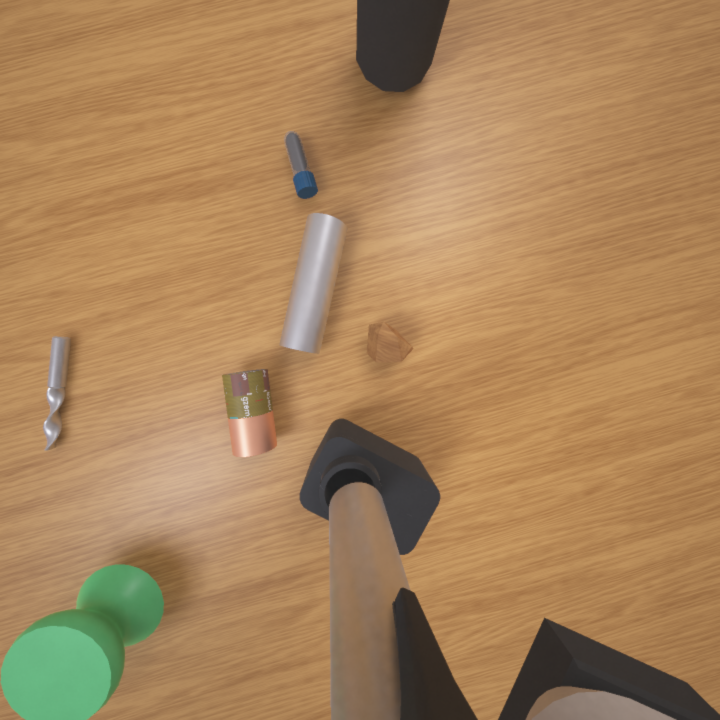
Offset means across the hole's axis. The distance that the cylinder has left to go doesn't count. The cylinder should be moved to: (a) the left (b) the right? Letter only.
a
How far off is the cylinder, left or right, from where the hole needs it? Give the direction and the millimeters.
4 mm right
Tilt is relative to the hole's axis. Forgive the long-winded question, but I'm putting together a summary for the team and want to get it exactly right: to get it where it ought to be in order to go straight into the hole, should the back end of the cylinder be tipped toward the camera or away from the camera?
Toward
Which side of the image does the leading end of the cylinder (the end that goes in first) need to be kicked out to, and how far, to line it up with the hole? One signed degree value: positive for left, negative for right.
-5°
